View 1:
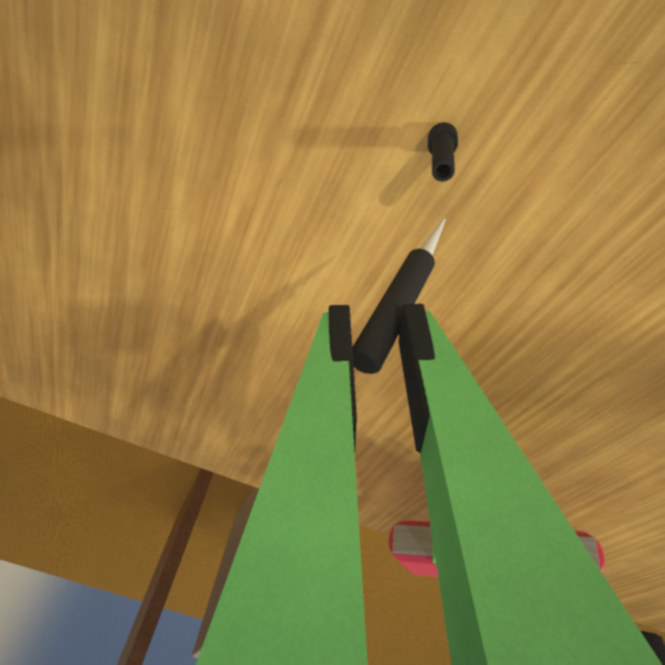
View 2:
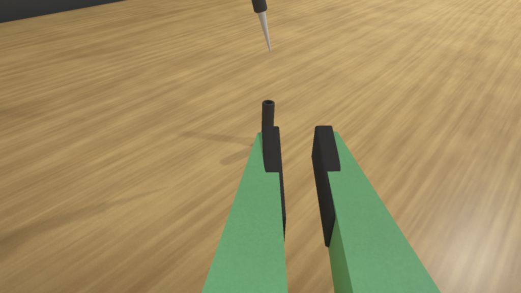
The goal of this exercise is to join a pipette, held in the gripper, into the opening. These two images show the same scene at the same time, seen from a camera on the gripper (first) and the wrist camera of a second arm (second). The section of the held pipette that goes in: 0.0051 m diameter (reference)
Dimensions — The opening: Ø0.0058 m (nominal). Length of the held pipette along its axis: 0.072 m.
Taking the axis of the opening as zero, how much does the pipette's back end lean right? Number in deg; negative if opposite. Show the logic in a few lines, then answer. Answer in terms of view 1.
Tip at [444, 219]
50 mm back along its center line: [394, 307]
If it were straight, that would be at [445, 319]
The difference has a component of 51.1 px left
At about 3.89 px/mm, that's 51.1 / 3.89 = 13.1 mm
Its back end leans asin(13.1 / 50) = 15° that way, so its tip points right
Answer: -15

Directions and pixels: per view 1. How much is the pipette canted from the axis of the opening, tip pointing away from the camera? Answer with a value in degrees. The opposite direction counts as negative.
+4
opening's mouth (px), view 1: [443, 171]
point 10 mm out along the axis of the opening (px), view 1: [443, 183]
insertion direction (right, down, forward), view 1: [0.16, -0.69, 0.71]
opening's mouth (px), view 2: [268, 102]
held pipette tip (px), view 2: [270, 51]
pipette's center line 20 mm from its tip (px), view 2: [263, 20]
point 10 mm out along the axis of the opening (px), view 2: [269, 88]
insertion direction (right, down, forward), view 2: [-0.02, 0.84, 0.54]
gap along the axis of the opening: 36.0 mm
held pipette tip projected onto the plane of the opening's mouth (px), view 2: [268, 102]
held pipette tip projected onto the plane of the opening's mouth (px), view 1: [443, 171]
